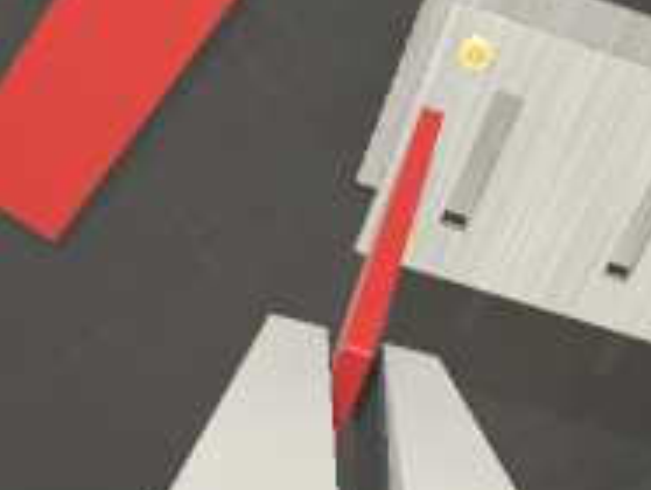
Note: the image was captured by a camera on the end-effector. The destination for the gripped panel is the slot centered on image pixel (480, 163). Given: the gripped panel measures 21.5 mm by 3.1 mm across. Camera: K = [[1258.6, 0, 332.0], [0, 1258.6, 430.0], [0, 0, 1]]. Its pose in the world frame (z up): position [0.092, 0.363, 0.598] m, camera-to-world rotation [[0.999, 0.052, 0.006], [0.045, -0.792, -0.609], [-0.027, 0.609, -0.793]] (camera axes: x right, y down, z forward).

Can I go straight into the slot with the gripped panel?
No. Swing the gripped panel's rear end 9° right, pivoting on its tip. Shift the gripped panel 10.4 mm right and 3.5 mm away from the camera. Then guide it straight in.

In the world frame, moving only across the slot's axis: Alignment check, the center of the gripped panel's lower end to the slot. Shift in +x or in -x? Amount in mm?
+x, 10.9 mm

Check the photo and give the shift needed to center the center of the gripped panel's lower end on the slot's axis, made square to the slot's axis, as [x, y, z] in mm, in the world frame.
[10.9, -1.5, 0.0]

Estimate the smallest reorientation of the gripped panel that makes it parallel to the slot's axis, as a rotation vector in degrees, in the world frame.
[0, 9, 0]

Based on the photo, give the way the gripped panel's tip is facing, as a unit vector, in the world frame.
[0.16, 0.00, -0.99]
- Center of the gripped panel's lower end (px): (407, 177)
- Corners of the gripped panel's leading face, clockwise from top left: (423, 104), (444, 113), (393, 244), (373, 236)
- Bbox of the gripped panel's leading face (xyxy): [373, 104, 444, 244]
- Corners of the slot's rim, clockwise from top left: (497, 89), (524, 98), (464, 232), (438, 224)
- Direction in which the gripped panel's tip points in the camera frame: [0.18, -0.59, 0.79]
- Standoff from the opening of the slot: 8.7 mm
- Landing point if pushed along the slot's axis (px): (406, 150)
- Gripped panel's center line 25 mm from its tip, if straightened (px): (411, 267)
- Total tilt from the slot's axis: 9°
